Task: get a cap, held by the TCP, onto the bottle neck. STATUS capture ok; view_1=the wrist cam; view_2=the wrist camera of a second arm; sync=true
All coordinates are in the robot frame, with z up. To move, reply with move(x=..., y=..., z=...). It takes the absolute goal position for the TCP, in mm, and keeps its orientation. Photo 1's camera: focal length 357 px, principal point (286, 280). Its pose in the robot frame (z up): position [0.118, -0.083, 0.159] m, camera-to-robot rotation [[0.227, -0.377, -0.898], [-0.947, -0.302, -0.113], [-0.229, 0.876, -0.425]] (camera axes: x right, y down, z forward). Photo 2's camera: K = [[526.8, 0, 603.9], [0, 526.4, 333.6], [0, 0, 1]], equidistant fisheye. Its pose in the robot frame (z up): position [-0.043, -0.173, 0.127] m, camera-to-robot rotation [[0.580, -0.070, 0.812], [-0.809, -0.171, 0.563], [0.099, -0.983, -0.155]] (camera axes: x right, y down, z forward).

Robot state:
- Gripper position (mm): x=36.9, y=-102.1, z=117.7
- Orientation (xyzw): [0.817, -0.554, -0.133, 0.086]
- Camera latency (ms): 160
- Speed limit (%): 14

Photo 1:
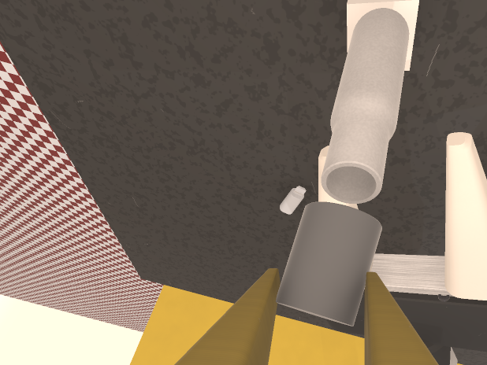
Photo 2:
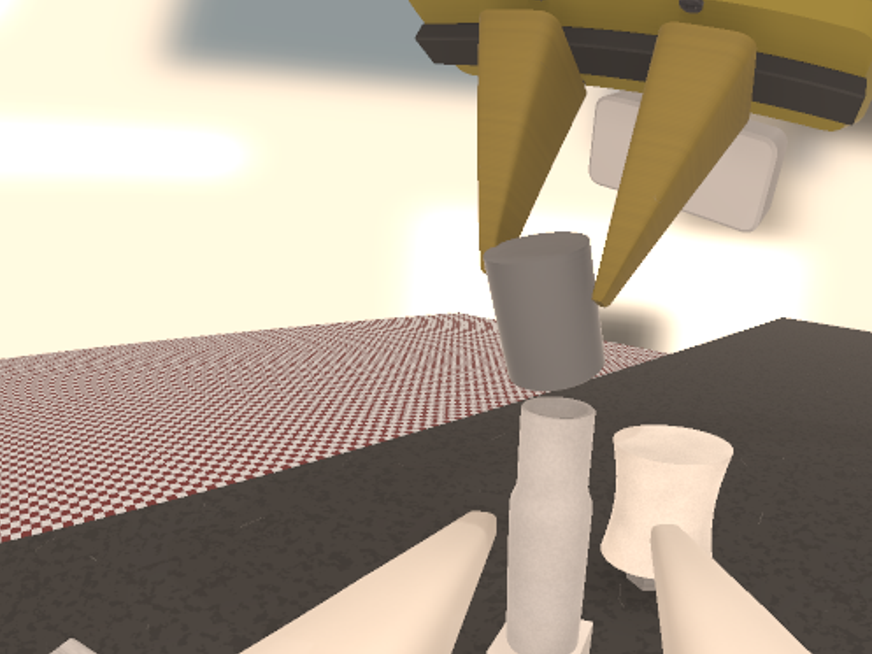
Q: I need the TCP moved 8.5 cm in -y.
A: move(x=36.9, y=-187.1, z=117.7)
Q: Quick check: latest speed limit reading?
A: 14%
